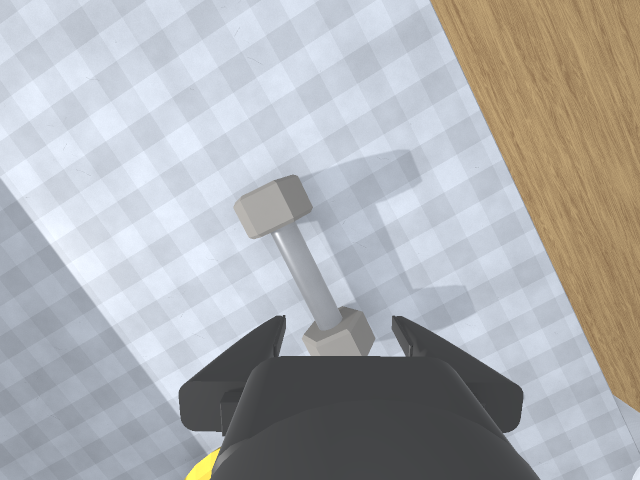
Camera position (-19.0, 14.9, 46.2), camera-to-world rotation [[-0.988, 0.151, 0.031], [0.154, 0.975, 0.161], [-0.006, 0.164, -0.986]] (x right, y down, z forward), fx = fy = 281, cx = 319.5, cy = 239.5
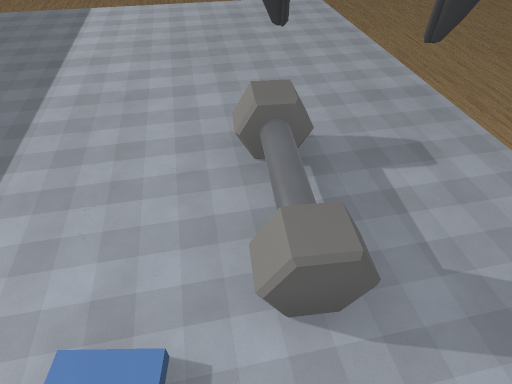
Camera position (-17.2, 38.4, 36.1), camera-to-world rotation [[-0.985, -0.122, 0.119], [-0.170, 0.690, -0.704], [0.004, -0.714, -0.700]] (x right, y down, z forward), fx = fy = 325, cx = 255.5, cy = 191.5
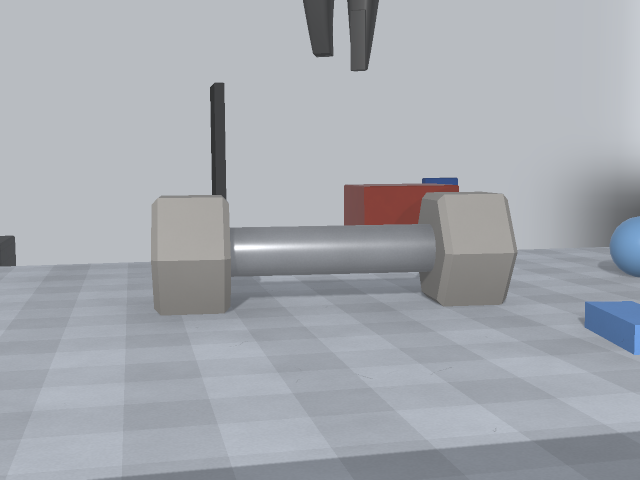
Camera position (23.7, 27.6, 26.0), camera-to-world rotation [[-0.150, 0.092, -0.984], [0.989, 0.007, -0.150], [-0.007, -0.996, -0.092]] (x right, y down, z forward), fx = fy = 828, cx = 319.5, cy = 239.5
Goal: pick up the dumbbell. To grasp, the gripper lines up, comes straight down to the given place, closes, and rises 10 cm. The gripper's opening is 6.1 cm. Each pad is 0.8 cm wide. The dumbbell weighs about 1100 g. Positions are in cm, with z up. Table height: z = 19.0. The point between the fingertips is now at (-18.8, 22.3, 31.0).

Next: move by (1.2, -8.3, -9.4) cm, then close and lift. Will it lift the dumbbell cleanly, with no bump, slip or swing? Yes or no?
No
